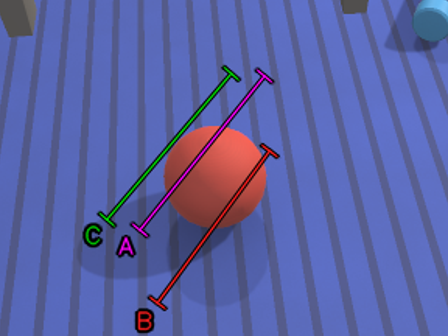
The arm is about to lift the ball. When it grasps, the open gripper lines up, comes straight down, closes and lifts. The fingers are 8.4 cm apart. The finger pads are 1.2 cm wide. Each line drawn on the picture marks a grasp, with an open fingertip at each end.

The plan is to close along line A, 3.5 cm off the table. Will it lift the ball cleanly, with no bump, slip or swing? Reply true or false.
false
